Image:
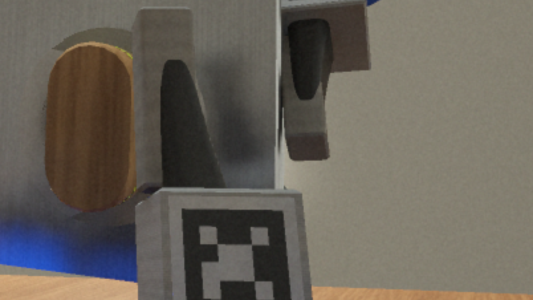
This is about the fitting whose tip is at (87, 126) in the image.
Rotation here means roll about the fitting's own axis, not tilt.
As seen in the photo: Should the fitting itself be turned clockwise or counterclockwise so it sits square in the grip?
Counterclockwise

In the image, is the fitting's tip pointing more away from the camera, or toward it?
Toward
